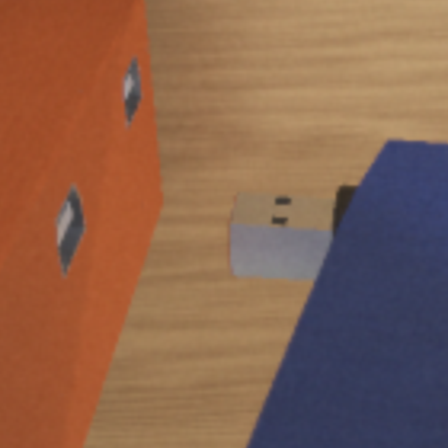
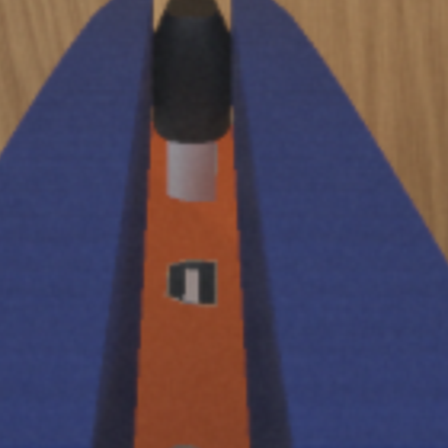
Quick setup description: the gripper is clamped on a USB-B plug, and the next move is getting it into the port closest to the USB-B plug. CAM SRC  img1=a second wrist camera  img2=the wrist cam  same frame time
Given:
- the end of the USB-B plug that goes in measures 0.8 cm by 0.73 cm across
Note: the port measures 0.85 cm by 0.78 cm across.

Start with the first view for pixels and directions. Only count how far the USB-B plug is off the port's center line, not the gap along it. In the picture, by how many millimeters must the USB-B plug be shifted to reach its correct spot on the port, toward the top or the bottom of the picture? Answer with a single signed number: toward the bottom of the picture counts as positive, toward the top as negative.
+1.0 mm

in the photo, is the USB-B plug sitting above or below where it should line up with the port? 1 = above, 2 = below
1
